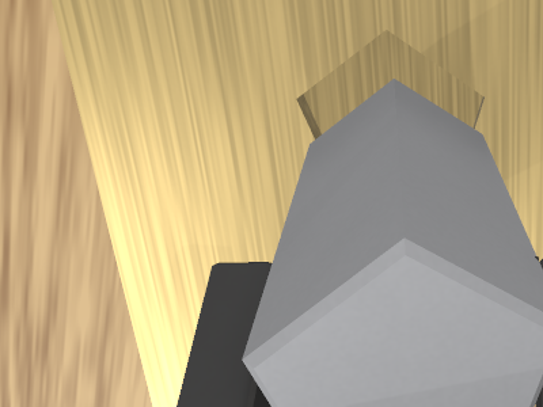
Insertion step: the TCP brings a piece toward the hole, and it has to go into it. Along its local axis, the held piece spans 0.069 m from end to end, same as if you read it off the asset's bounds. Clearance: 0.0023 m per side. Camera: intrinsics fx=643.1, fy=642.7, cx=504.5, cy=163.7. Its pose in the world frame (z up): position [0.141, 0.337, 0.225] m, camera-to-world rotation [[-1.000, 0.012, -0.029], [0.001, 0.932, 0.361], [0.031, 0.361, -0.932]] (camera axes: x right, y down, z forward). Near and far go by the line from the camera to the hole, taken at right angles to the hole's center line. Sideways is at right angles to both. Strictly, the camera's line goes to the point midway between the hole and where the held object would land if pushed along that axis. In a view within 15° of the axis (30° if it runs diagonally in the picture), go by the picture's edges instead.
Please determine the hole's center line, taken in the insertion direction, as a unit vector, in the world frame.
[0.00, 0.00, -1.00]
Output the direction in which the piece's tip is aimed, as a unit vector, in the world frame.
[0.14, -0.01, -0.99]
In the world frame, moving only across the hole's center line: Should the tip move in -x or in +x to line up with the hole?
+x
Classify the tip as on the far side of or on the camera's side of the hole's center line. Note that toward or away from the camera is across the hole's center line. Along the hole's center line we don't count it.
Far side
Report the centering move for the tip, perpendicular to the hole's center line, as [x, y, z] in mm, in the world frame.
[2.2, -5.1, 0.0]
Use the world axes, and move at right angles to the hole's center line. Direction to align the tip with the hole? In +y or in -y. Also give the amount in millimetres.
5 mm -y
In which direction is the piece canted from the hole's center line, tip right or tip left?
Left
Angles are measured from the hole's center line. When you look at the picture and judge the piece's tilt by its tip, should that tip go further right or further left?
The tip should go further right.
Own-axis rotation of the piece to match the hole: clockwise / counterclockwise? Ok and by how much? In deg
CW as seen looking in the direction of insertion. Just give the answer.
0°
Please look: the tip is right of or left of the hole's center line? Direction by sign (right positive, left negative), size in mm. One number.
4
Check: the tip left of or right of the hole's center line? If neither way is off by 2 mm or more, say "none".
Right
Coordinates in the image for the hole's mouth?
x=392, y=127
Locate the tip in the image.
x=399, y=162
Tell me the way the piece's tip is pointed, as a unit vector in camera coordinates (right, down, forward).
[-0.17, -0.36, 0.92]
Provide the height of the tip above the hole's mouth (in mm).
9
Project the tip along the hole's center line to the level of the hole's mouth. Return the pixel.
x=404, y=148
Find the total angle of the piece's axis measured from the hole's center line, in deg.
8
